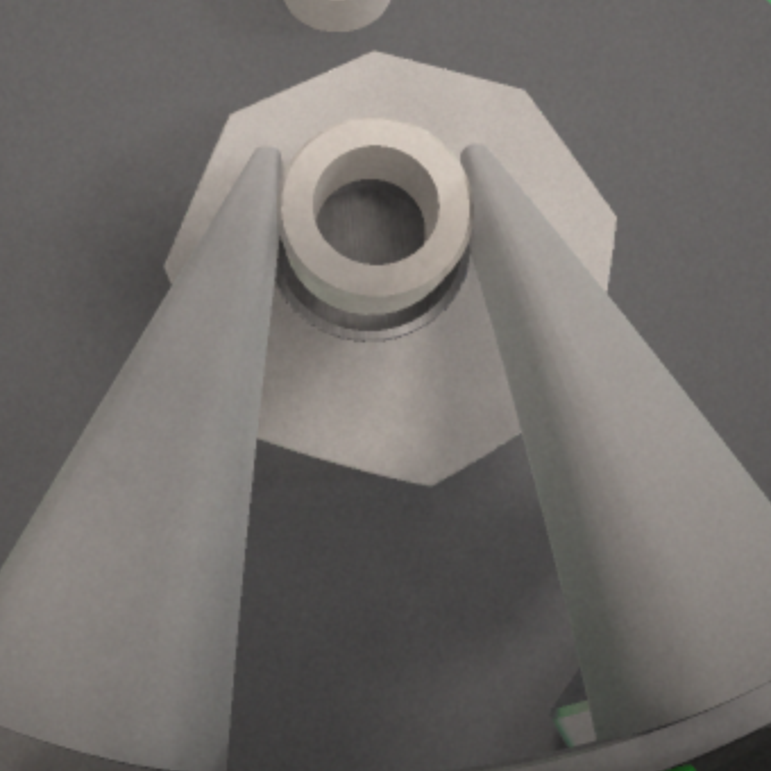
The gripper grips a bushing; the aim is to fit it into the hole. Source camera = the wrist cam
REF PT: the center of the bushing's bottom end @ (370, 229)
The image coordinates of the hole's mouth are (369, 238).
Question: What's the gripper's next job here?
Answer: It's lined up and straight, so push it straight in.
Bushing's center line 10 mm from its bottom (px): (373, 217)
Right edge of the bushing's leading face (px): (456, 227)
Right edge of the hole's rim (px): (462, 236)
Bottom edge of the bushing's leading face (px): (372, 314)
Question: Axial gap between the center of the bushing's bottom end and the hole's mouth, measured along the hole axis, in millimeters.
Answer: Can't tell exactly when looking along the axis: about 0 to 7 mm. A look from the side would settle it.
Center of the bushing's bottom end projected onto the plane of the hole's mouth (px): (369, 233)
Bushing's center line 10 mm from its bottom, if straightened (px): (373, 217)
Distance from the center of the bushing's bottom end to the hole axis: 1.2 mm
